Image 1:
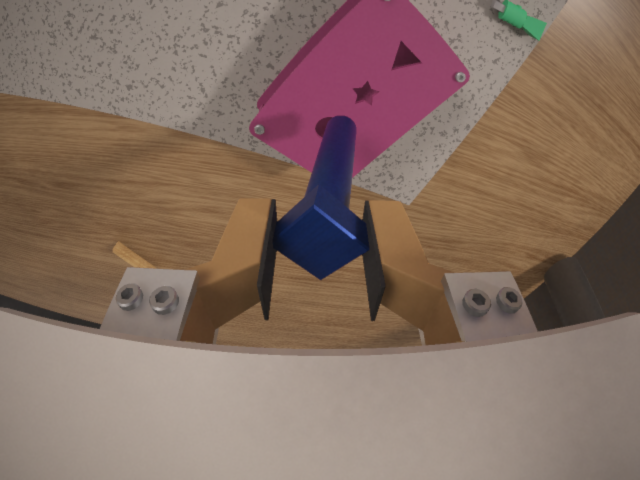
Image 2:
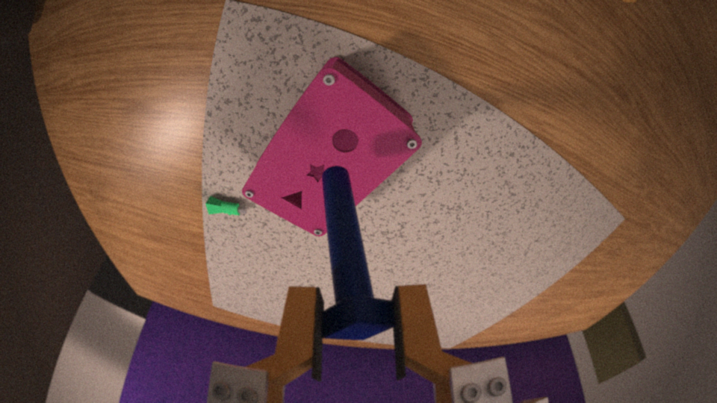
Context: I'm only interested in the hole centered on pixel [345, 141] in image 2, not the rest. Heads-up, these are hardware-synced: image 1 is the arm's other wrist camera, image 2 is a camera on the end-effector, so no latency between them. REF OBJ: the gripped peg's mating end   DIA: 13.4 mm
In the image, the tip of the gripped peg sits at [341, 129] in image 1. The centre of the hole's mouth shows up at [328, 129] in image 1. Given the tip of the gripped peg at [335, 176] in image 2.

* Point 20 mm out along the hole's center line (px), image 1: [331, 150]
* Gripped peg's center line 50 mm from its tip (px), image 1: [328, 191]
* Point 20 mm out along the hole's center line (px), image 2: [342, 161]
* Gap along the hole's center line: 18.1 mm
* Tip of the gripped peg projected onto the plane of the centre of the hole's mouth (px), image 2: [338, 157]
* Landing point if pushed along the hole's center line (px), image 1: [337, 111]
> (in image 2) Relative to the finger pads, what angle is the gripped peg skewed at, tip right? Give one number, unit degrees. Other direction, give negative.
-8
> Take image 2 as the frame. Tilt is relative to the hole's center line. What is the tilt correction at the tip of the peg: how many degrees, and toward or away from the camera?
4° away from the camera
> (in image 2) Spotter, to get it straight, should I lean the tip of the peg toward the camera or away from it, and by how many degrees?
Away from the camera, 4°
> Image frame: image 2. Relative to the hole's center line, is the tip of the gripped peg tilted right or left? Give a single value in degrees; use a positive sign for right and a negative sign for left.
-11
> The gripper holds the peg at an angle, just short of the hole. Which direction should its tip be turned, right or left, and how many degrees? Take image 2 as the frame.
Right, 11 degrees
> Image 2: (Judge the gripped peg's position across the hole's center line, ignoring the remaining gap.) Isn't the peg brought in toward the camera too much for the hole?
No
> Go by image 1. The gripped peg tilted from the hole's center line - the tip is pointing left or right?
Right
